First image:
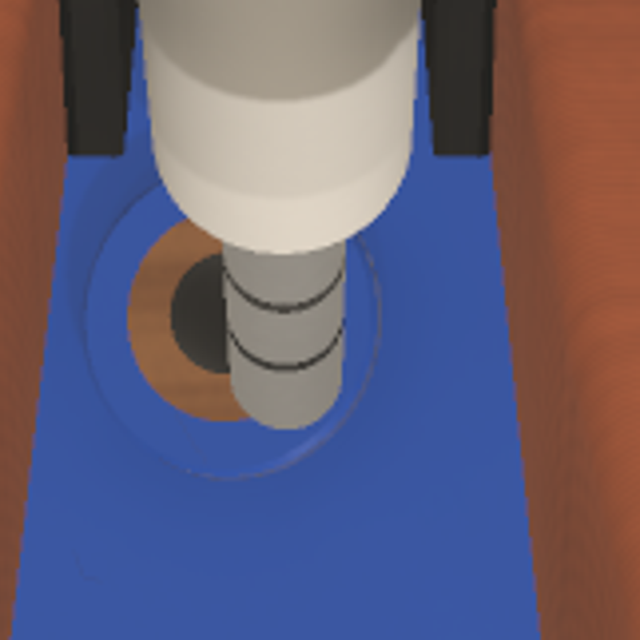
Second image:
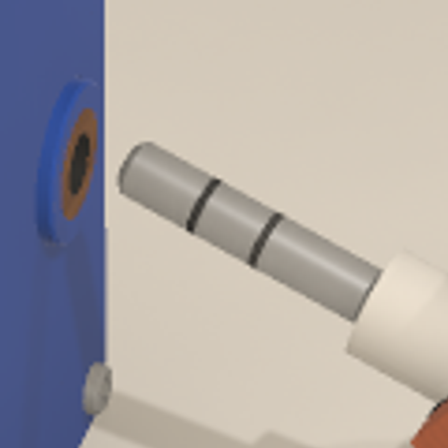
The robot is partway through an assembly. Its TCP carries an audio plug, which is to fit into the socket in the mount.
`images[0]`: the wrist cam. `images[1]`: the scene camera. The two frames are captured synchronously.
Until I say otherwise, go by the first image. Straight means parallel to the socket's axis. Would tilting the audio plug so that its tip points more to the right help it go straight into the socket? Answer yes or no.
yes
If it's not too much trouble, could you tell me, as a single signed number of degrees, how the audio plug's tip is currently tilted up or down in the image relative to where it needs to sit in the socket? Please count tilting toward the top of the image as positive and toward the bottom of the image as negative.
-16°
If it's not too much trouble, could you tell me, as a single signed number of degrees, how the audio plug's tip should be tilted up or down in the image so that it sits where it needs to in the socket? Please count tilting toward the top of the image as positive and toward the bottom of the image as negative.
+16°
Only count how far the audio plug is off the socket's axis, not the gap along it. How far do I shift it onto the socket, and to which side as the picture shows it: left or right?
4.8 mm to the left
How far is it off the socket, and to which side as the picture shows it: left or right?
4.8 mm to the right
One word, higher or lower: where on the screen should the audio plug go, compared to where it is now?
higher
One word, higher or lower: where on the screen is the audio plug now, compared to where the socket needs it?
lower
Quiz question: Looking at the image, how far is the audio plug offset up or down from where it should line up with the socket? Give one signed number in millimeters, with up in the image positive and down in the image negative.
-4.6 mm
